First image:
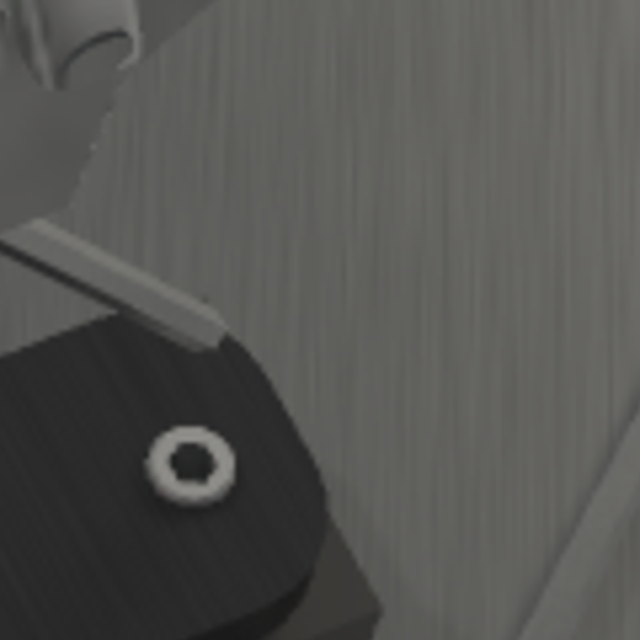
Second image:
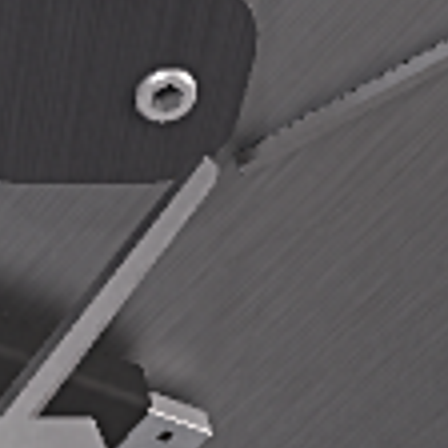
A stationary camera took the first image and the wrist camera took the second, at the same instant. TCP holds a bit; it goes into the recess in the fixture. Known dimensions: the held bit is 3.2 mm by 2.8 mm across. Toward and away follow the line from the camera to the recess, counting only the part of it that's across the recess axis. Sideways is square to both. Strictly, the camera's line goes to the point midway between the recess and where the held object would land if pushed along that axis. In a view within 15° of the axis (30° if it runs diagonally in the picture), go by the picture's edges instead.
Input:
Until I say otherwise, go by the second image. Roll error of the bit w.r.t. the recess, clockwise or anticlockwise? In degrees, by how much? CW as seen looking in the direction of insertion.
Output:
Unclear from this view: somewhere between 8 degrees clockwise and 22 degrees anticlockwise. I'd look again from closer, or from another side.
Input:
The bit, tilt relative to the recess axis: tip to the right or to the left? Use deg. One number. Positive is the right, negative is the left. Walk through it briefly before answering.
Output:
Tip at (204, 169)
30 mm back along its center line: (72, 338)
If it were straight, that would be at (282, 380)
The difference has a component of 181.8 px to the left
At about 12.34 px/mm, that's 181.8 / 12.34 = 14.7 mm
Its tail end leans asin(14.7 / 30) = 29° that way, so its tip points to the right
So: 29
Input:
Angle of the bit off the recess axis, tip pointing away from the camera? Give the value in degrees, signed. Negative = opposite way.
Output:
17
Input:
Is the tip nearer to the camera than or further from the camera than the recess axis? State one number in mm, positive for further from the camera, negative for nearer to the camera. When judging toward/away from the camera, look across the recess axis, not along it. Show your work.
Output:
The second image: tip at (204, 169), recess at (166, 99)
The first image: tip at (206, 331), recess at (192, 463)
Let g be the gap along the axis, d the offset away from the second image's camera, and s the offset to the right in the second image
s ≈ 1.1 mm
In the second image it looks 7.6 mm out along the axis: 0.58 g + 0.81 d = 7.6
In the first image it looks 9.1 mm out along the axis: 0.47 g - 0.33 d + 0.82 s = 9.1
Solving: g = 16.0 mm, d = -2.1 mm
So: -2.1
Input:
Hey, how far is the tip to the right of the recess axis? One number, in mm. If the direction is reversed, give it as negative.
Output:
1.1
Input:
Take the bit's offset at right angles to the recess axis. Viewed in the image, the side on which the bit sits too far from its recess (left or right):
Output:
Right
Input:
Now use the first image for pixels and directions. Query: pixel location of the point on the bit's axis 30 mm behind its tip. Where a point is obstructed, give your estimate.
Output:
(27, 239)
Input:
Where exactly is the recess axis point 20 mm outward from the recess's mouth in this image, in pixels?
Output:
(229, 332)
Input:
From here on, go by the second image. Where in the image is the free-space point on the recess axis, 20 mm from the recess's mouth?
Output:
(208, 213)
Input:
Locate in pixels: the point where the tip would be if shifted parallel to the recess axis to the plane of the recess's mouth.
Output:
(171, 79)
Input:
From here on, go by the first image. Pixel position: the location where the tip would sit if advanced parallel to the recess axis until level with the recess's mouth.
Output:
(177, 435)
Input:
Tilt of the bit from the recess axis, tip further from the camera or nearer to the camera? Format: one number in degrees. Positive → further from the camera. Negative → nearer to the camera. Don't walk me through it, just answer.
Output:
23
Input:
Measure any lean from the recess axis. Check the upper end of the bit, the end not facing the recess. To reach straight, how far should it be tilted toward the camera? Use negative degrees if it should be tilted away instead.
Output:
-23°
